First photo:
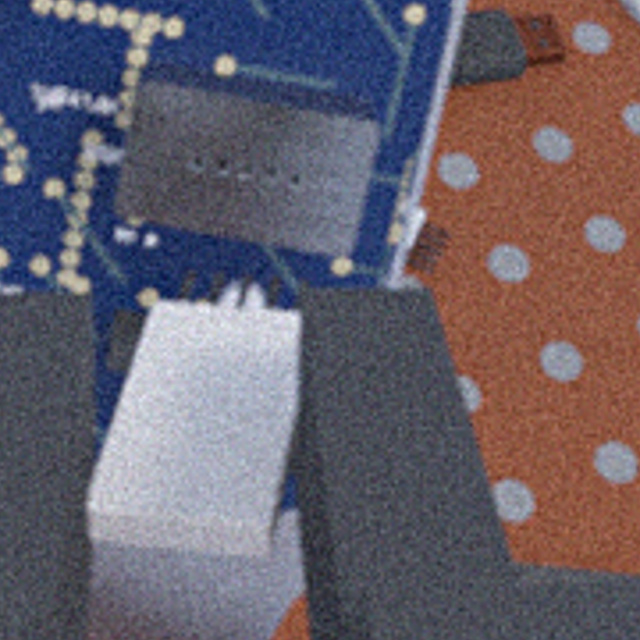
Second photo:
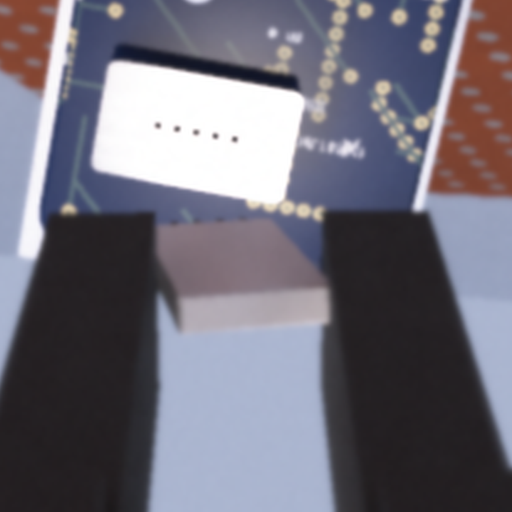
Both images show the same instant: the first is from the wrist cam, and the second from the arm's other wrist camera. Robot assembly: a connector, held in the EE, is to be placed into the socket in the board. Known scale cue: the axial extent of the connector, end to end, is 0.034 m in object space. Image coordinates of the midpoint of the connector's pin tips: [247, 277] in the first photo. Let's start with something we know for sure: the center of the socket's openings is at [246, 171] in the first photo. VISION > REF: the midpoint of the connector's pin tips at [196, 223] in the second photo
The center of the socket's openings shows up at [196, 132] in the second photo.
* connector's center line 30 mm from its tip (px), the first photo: [187, 497]
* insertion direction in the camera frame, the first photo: [0.01, -0.25, 0.97]
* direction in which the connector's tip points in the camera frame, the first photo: [0.18, -0.43, 0.88]
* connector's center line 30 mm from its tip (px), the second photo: [247, 296]
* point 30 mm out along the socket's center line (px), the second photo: [189, 229]
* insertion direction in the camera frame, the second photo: [0.01, -0.25, 0.97]
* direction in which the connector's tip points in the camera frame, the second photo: [-0.17, -0.06, 0.98]
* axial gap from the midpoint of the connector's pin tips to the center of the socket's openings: 28.1 mm
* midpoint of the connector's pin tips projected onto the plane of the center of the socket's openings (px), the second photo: [201, 133]
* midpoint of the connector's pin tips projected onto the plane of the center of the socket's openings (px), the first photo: [239, 170]
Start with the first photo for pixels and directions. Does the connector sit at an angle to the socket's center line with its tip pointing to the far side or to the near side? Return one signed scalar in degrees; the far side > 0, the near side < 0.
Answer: -10
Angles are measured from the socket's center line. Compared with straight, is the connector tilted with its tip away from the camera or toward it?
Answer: It's tilted with its tip toward the camera.
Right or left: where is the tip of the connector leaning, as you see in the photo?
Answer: right
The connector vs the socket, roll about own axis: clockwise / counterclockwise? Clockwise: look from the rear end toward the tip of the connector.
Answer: counterclockwise
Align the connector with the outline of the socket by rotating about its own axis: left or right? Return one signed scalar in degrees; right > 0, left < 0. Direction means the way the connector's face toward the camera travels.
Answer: +11
